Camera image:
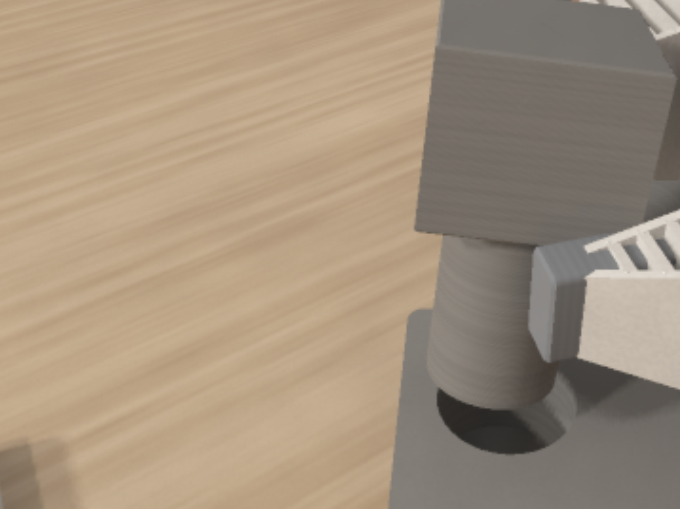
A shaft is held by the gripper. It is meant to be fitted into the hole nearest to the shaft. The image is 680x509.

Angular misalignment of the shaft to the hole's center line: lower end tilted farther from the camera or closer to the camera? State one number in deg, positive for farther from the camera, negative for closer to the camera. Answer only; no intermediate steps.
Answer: -10
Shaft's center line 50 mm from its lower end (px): (537, 96)
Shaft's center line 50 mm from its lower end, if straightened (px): (507, 118)
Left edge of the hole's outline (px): (437, 393)
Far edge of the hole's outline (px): (509, 349)
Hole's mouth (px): (506, 398)
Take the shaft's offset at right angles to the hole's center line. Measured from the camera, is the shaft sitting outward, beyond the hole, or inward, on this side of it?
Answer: Inward
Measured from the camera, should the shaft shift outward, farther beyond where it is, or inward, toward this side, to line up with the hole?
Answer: Outward
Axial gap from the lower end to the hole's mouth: 10.2 mm
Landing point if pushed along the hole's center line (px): (488, 407)
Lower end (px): (491, 367)
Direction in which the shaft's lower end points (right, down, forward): [-0.13, 0.88, 0.46]
